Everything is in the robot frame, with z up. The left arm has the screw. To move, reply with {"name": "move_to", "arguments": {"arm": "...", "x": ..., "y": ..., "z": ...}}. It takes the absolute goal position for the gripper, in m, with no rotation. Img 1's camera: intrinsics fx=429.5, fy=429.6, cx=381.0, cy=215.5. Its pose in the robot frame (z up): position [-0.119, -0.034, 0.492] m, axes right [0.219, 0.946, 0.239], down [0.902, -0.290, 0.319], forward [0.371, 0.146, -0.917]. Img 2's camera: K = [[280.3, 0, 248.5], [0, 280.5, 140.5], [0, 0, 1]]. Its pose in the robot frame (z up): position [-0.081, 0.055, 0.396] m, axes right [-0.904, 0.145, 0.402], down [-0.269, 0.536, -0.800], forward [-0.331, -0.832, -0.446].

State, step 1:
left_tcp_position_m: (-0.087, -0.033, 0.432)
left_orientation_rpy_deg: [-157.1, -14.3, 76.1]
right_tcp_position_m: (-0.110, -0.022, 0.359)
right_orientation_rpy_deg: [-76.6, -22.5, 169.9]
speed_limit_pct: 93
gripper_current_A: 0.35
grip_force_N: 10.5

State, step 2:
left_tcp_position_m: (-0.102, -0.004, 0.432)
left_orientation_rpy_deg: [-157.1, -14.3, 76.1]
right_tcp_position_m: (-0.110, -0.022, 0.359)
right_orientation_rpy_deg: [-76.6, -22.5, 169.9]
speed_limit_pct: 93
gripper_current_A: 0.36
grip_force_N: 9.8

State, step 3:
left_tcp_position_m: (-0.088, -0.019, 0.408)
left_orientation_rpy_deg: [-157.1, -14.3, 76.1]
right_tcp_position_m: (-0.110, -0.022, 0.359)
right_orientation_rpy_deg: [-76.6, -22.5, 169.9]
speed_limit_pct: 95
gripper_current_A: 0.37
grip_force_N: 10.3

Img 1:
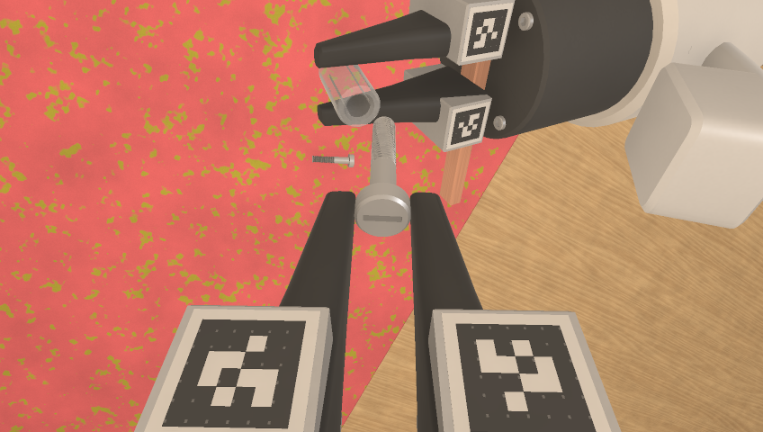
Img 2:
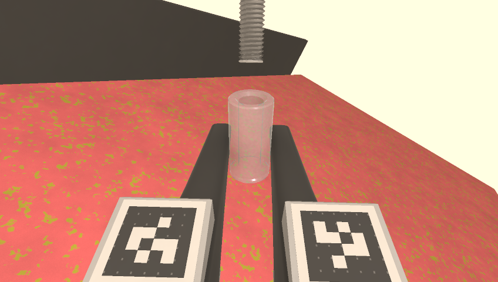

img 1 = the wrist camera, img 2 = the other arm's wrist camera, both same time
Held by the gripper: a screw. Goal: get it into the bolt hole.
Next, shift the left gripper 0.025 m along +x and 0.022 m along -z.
{"name": "move_to", "arguments": {"arm": "left", "x": -0.063, "y": -0.019, "z": 0.386}}
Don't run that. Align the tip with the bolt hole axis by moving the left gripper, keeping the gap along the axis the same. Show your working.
Now at (-0.088, -0.019, 0.408)
Move by (-0.001, -0.004, 0.000)
x: -0.088 - 0.001 = -0.089
y: -0.019 - 0.004 = -0.023
z: 0.408 + 0.000 = 0.408
=> {"name": "move_to", "arguments": {"arm": "left", "x": -0.089, "y": -0.023, "z": 0.408}}
